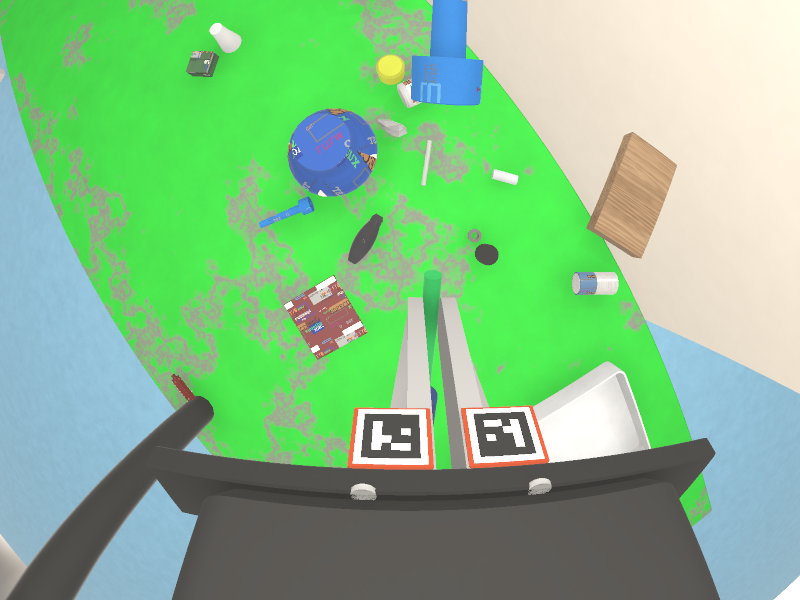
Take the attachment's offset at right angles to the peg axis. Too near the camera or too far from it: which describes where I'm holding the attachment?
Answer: Too near the camera.
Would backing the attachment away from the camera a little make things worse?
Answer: No
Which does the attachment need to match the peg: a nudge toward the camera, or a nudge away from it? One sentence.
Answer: It needs a nudge away from the camera.
